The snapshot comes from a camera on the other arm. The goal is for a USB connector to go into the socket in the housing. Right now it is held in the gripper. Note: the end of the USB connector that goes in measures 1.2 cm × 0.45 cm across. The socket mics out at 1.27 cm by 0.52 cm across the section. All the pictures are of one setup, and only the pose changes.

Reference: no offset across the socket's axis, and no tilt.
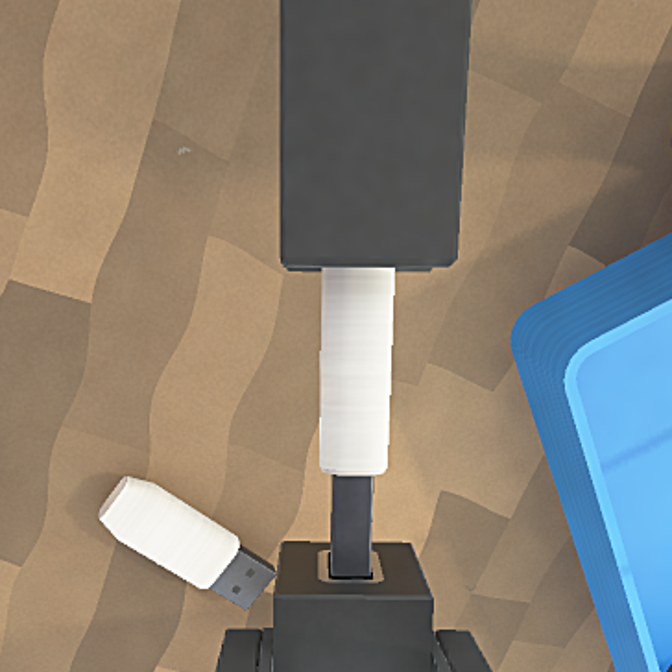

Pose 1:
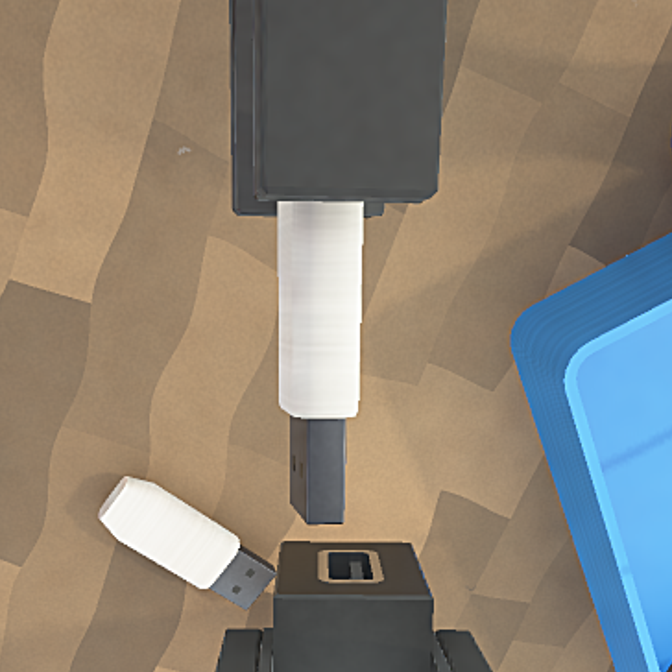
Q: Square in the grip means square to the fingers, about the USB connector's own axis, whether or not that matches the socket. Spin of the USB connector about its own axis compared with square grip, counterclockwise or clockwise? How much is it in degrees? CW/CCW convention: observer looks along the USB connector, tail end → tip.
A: 0 deg
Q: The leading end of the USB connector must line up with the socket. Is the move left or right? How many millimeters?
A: right, 4 mm
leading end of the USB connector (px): (315, 513)
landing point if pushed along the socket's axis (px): (315, 565)

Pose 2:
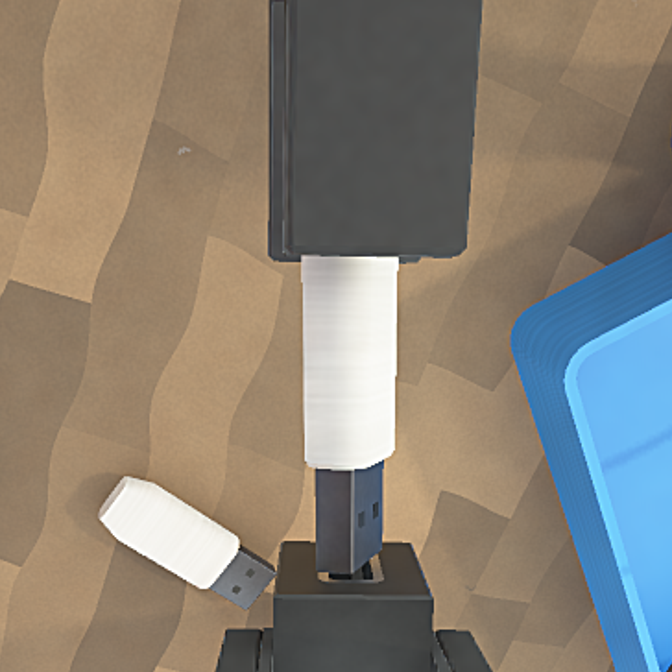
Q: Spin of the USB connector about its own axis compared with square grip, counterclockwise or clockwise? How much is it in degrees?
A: clockwise, 27 deg
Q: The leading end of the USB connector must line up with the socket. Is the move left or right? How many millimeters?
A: 0 mm
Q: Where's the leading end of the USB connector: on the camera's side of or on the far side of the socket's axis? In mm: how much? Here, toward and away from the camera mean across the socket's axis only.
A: camera's side, 2 mm
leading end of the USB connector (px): (350, 560)
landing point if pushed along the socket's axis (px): (350, 570)

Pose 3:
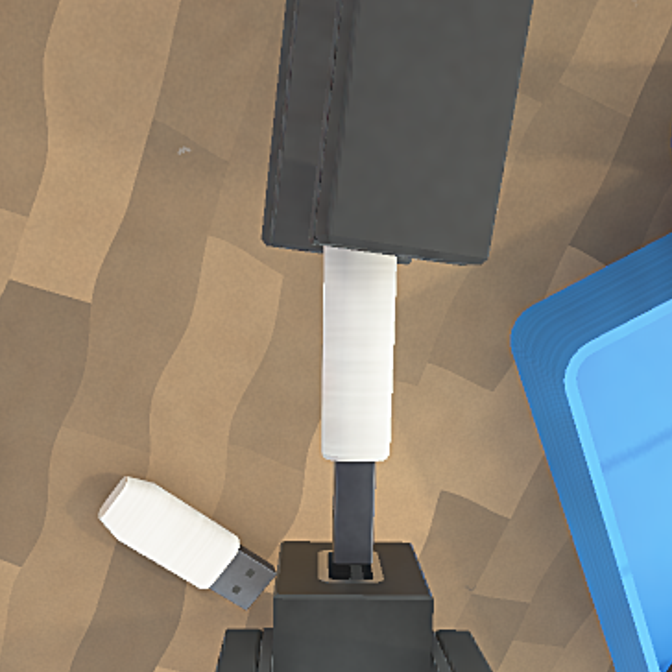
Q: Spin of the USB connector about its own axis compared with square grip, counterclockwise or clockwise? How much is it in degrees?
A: clockwise, 17 deg
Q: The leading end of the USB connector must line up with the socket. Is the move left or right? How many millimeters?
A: 0 mm
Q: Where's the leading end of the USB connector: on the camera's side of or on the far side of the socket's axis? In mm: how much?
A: 0 mm
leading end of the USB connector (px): (351, 552)
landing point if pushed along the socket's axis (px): (351, 565)
